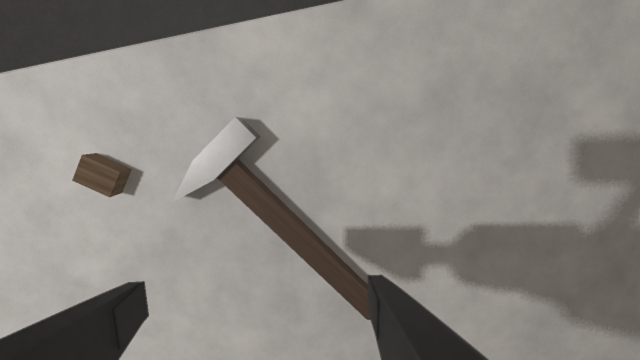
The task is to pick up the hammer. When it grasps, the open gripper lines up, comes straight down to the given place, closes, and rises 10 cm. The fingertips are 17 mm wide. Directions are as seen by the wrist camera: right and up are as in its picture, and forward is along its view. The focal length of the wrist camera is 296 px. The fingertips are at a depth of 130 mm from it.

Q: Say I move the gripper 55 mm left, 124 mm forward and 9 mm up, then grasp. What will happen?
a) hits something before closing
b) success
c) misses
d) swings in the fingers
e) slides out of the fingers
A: a
